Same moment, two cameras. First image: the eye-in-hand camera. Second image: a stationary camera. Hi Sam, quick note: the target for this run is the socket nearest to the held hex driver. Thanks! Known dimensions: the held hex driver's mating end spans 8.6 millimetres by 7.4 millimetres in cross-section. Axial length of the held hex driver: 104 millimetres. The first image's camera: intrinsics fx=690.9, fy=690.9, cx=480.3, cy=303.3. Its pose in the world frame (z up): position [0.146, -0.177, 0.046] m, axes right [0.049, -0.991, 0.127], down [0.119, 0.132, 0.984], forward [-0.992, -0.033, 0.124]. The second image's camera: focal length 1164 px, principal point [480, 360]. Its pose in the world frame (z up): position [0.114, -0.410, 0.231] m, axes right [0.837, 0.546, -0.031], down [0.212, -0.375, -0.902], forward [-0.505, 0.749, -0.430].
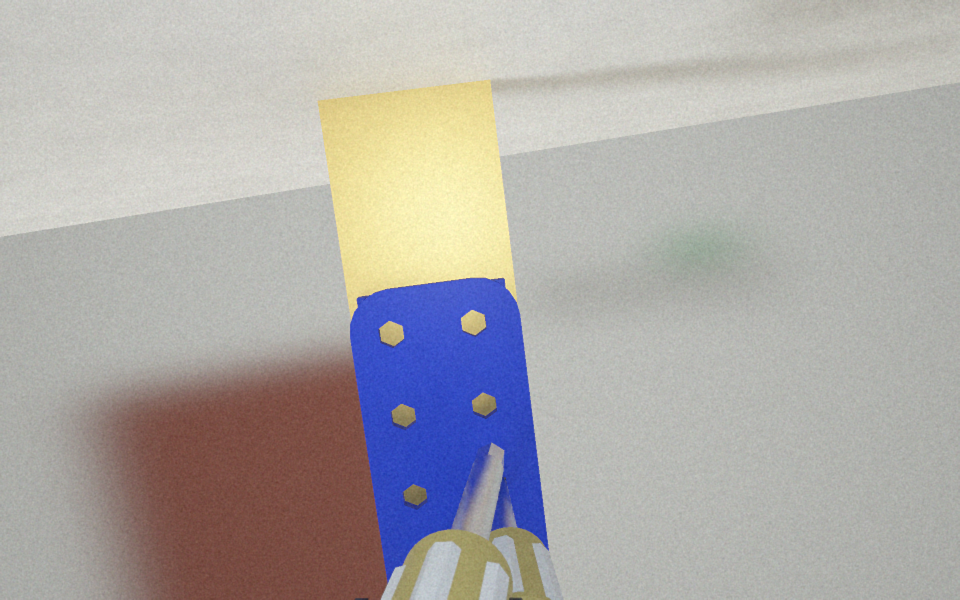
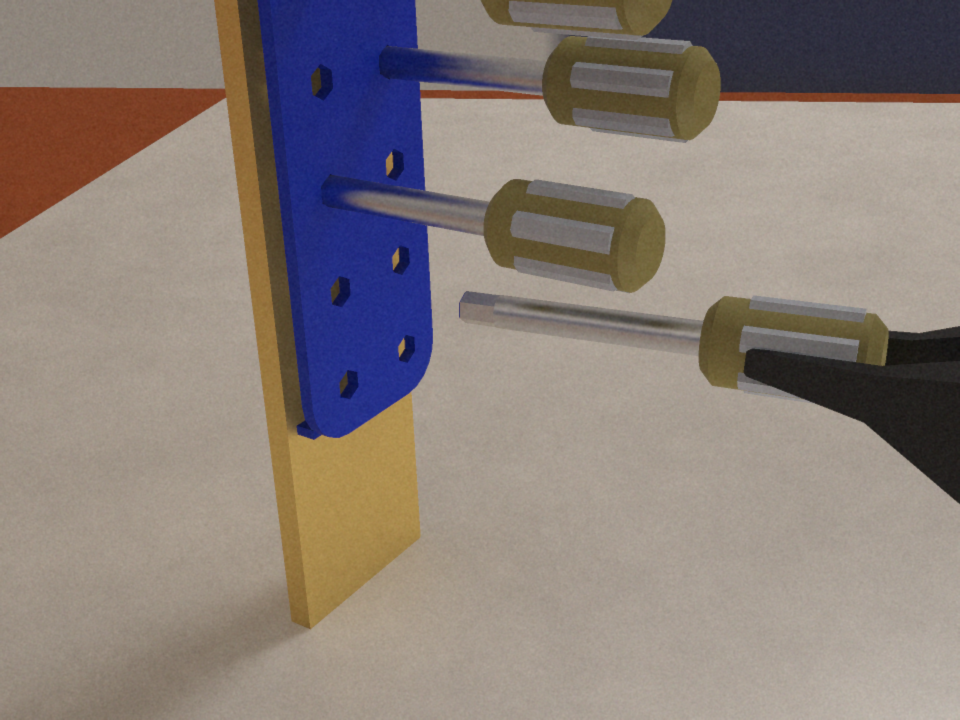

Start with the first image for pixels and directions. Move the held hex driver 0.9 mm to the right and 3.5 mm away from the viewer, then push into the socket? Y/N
No. That move goes the wrong way. Tilt the held hex driver's rear end 9 degrees to the right, pivoting on its tip. Twist it 9 degrees anticlockwise, as seen from its rear end. Move the held hex driver 0.9 mm to the right and 3.5 mm toward the viewer. Then slide it straight in.
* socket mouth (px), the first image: [484, 405]
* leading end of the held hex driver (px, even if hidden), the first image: [491, 456]
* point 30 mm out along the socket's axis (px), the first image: [489, 432]
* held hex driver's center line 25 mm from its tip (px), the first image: [481, 492]
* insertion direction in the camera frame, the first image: [-0.05, -0.12, 0.99]
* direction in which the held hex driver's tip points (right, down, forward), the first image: [0.11, -0.15, 0.98]
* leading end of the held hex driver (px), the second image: [464, 306]
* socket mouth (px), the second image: [340, 291]
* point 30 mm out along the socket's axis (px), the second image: [428, 312]
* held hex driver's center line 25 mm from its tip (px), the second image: [554, 318]
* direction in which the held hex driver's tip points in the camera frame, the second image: [-0.92, -0.14, 0.38]
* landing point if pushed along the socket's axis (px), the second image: [341, 278]
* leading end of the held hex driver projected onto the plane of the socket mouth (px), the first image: [483, 416]

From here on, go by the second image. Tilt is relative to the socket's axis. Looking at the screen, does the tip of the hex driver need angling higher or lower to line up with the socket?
Higher

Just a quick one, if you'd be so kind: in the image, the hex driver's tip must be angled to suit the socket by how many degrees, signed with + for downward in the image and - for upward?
-5°
